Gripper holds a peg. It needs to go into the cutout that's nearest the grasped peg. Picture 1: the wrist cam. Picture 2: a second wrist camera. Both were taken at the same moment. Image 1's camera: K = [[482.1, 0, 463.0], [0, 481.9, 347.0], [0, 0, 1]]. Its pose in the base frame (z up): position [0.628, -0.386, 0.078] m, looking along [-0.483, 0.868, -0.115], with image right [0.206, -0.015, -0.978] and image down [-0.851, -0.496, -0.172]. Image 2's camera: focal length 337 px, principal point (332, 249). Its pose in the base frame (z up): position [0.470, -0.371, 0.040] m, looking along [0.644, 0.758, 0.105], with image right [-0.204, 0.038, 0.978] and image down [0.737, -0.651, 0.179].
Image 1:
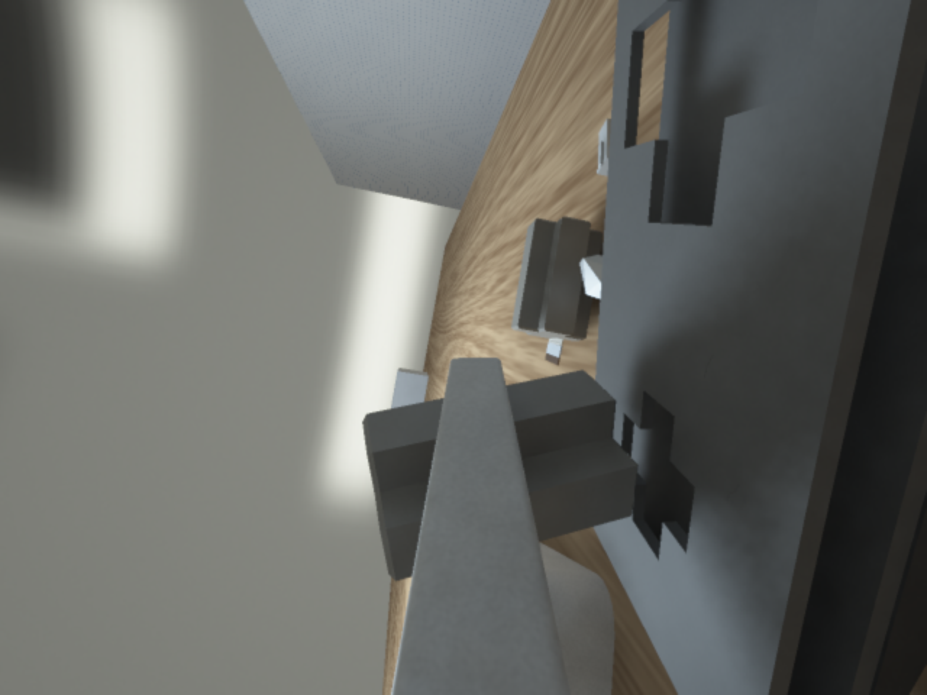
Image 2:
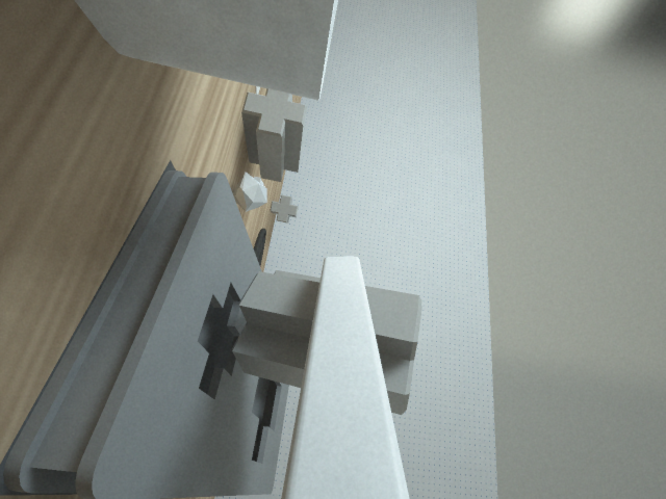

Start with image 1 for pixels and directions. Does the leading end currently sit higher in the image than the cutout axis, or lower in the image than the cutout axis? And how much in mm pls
Higher, 7.0 mm
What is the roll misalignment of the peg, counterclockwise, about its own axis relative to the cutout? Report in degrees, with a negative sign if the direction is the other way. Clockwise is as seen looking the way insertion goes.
-10
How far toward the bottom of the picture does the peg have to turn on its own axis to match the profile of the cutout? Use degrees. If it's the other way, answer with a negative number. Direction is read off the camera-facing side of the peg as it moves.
-10
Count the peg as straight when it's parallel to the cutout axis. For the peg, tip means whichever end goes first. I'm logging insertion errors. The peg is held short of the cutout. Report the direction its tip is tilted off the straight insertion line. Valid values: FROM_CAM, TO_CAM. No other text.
FROM_CAM
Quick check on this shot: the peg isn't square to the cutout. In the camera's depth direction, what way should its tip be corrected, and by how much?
Toward the camera, 6°
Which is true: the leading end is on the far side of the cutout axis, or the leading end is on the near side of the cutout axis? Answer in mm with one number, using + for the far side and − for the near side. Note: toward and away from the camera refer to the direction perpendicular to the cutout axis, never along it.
6.1
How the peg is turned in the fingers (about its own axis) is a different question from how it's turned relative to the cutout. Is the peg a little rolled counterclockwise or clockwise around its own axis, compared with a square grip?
Counterclockwise
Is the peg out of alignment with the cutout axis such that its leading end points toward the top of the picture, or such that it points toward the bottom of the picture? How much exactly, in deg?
Up, 10 degrees
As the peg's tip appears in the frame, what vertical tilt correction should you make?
Tip tilted down
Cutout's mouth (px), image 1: (650, 473)
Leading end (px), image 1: (598, 443)
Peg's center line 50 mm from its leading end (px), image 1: (377, 495)
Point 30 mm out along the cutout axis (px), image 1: (510, 481)
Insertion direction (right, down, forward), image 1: [1.00, -0.04, 0.06]
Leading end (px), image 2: (258, 317)
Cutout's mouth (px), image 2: (223, 338)
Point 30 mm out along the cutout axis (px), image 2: (320, 345)
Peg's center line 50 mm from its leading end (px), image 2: (413, 351)
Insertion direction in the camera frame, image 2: [-1.00, -0.05, 0.07]
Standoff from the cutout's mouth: 8.5 mm
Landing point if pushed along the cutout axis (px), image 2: (233, 316)
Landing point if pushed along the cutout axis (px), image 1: (635, 441)
